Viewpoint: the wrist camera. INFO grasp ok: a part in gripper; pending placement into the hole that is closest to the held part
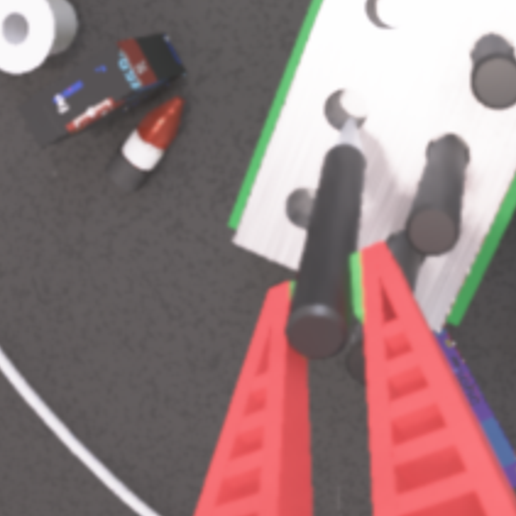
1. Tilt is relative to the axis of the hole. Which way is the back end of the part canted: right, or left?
It's canted right.
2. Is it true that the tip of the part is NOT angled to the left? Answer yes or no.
no
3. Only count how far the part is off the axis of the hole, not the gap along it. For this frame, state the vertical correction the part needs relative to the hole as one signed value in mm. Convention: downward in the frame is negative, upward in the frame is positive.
+3 mm
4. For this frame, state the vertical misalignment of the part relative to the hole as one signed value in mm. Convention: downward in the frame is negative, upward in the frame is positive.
-3 mm
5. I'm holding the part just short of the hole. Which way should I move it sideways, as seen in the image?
Left.
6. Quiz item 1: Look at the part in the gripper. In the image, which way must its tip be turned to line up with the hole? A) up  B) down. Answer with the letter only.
B
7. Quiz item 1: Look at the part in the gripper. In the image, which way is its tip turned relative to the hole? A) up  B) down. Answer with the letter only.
A
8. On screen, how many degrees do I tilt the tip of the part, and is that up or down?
10°, down
